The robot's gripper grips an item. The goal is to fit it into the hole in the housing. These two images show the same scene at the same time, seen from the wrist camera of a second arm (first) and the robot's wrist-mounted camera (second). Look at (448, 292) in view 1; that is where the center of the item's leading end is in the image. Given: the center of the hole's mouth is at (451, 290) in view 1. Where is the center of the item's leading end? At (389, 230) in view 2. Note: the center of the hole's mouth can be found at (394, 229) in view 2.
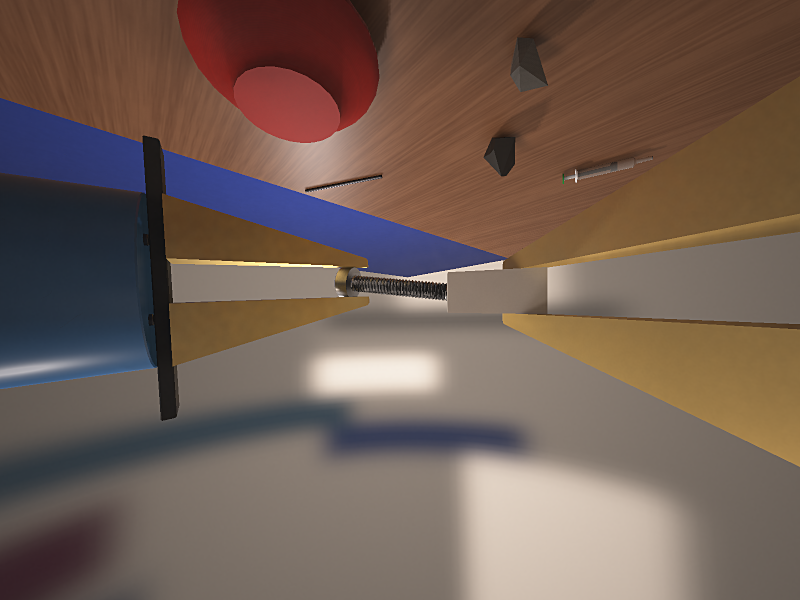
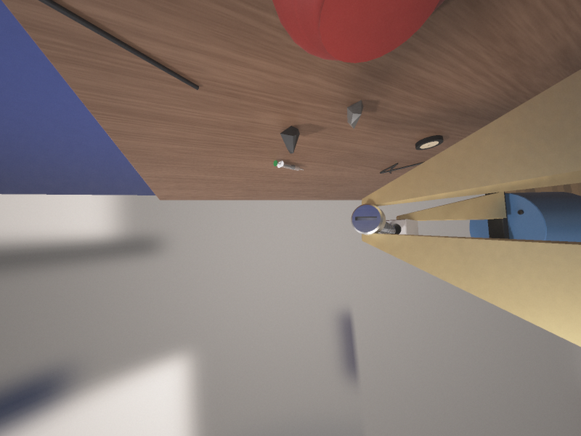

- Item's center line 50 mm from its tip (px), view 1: (377, 285)
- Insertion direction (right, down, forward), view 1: [0.90, 0.00, -0.44]
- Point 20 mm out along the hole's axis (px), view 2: (388, 229)
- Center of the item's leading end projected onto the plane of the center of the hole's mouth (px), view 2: (390, 230)
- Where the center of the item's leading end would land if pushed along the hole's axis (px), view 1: (453, 292)

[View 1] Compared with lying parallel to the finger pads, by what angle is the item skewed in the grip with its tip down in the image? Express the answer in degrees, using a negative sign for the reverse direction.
+6.6

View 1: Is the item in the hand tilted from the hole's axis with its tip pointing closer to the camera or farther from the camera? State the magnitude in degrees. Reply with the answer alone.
Farther, 5.8°

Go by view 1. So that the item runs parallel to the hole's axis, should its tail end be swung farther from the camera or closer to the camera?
Farther

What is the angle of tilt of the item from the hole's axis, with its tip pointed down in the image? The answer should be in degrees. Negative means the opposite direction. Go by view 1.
+6.4

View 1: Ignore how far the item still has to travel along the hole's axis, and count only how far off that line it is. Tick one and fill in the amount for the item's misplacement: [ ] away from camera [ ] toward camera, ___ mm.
Away from camera, 4 mm

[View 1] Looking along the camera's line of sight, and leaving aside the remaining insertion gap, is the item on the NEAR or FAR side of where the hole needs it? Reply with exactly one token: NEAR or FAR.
FAR

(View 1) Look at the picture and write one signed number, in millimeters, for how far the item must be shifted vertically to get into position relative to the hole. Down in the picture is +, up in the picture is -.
-1 mm

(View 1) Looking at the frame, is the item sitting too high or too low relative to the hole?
Too low
